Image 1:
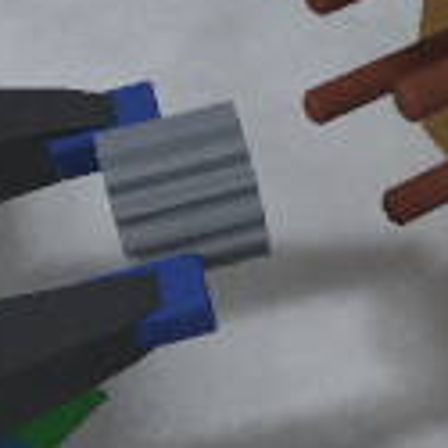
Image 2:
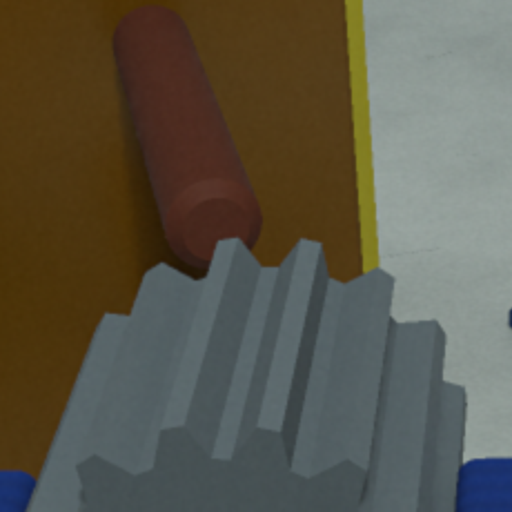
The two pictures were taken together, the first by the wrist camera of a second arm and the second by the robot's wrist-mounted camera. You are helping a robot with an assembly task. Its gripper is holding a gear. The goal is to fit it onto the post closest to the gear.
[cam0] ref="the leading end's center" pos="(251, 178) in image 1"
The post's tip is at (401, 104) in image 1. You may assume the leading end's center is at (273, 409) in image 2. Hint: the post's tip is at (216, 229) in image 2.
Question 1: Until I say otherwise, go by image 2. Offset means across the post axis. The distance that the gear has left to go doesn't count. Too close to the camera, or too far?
Too far.
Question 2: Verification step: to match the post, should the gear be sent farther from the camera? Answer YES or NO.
NO
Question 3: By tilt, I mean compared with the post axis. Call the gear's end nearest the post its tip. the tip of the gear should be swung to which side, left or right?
left
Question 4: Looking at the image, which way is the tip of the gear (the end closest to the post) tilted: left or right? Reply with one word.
right
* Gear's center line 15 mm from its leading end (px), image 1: (161, 201)
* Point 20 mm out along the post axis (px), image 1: (300, 151)
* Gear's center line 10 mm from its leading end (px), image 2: (253, 495)
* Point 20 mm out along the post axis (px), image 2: (252, 334)
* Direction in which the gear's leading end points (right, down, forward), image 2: [0.00, -0.32, 0.95]
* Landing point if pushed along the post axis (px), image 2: (216, 243)
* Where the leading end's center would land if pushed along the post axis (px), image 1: (400, 109)
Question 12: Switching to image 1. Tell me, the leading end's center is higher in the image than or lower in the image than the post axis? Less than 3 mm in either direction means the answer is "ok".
ok
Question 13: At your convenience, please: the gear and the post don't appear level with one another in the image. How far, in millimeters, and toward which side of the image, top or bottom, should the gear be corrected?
Toward the top, 0.6 mm
